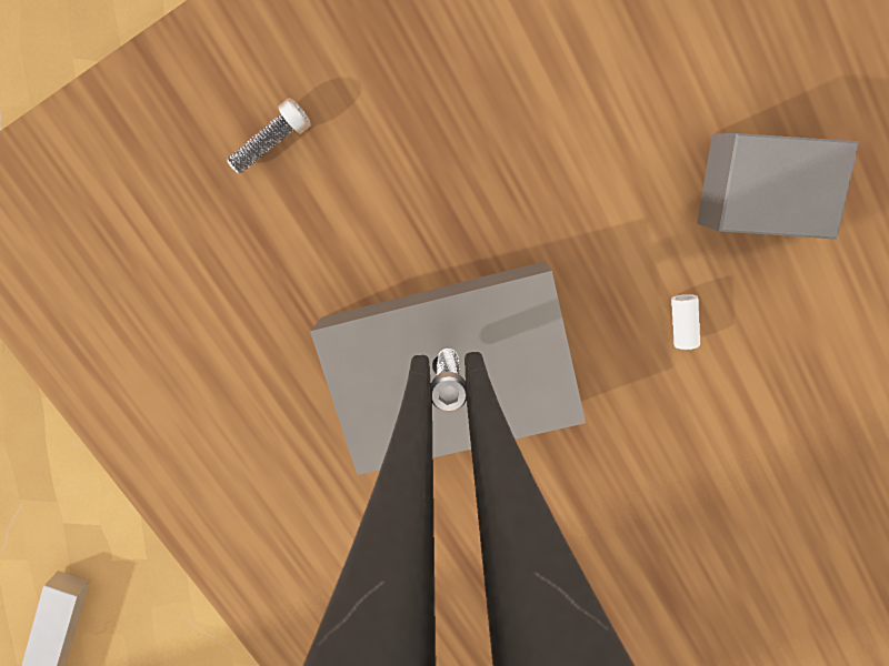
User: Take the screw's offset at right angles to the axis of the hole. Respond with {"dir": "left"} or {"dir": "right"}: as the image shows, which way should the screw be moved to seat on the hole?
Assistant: {"dir": "left"}

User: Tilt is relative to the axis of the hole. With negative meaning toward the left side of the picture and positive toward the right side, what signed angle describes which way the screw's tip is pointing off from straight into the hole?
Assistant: -2°

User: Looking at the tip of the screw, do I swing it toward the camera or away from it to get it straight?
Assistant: Away

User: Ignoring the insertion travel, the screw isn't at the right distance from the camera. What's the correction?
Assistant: Move it farther from the camera.

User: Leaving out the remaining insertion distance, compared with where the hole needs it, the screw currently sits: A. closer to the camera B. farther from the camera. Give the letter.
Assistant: A
